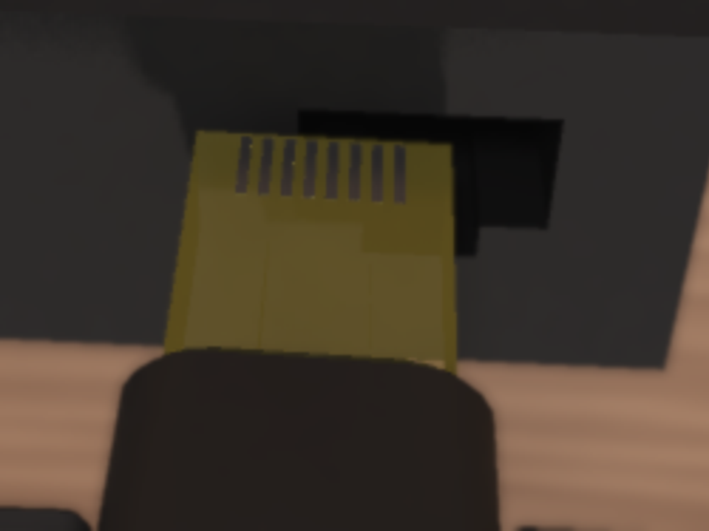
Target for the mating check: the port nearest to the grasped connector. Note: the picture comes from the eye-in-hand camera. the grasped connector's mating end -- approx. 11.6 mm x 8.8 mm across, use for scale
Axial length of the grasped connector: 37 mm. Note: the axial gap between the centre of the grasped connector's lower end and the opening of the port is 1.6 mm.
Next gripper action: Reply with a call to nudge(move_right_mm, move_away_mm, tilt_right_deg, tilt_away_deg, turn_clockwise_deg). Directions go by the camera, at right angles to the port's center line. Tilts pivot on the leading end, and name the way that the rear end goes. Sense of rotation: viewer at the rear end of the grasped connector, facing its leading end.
nudge(4.9, 0.6, 1, 0, 0)
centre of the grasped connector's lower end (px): (321, 185)
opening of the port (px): (426, 170)
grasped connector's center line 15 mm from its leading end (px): (304, 464)
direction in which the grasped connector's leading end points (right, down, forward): [0.08, -0.56, 0.82]
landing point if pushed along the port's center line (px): (322, 160)
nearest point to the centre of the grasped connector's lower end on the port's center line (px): (427, 195)
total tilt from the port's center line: 1.3°
